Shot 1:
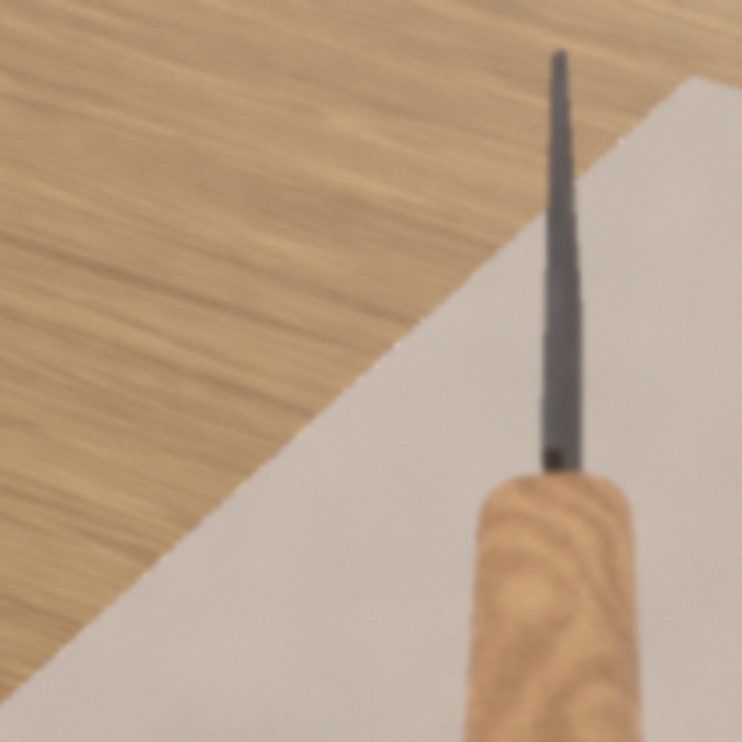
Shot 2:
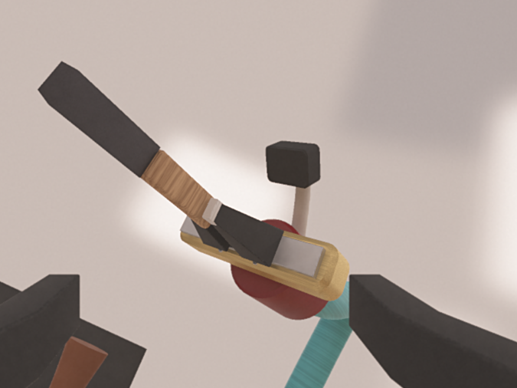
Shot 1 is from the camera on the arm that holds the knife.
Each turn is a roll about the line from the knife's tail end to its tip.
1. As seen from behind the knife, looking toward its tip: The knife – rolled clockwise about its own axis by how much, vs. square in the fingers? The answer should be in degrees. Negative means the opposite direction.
-4.4
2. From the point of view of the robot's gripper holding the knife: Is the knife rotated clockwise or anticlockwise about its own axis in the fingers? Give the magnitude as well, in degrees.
4.4 degrees anticlockwise
